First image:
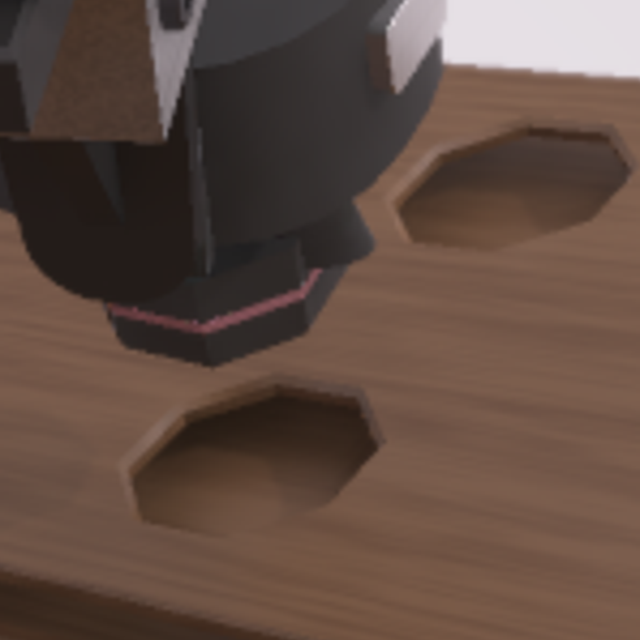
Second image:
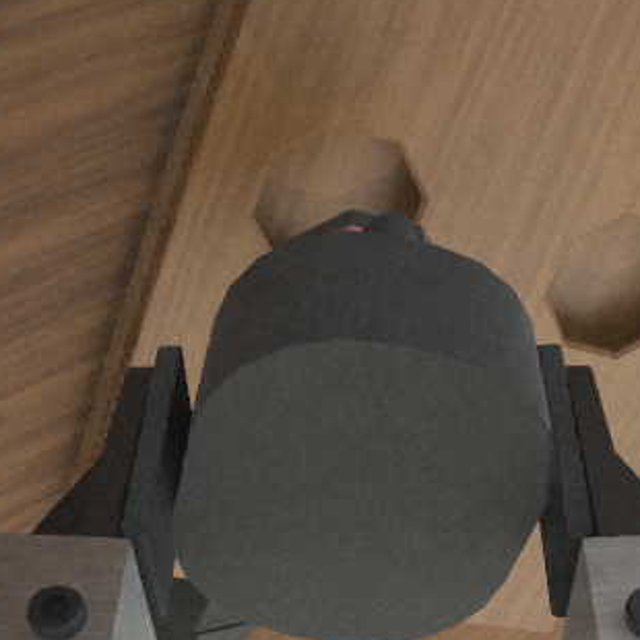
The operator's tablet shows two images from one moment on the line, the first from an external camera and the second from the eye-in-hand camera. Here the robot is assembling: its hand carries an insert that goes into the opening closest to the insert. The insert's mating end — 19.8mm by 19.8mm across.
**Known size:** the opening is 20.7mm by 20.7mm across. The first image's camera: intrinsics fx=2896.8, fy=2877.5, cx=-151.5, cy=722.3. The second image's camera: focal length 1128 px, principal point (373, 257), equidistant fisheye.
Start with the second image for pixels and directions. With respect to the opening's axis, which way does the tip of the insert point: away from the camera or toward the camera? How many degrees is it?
Toward, 3°

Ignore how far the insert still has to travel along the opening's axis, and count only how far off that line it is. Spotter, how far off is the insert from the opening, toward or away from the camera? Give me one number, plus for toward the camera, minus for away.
-1.8 mm

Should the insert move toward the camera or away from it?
toward

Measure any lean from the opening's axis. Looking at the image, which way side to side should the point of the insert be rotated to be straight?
Left
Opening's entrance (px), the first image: (248, 453)
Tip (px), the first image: (222, 278)
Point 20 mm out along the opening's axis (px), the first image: (193, 256)
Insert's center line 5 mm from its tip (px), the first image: (212, 234)
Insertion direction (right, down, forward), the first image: [0.31, 0.75, 0.59]
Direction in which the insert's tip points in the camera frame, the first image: [0.25, 0.61, 0.75]
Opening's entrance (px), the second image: (339, 208)
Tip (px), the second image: (362, 284)
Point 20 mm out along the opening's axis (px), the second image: (367, 278)
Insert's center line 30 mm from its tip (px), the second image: (358, 463)
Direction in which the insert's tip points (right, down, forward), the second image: [0.01, -0.54, 0.84]
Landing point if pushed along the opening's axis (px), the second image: (338, 222)
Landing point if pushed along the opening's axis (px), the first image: (270, 452)

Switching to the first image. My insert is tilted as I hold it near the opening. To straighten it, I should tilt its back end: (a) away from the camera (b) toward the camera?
a

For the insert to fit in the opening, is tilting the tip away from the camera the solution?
No
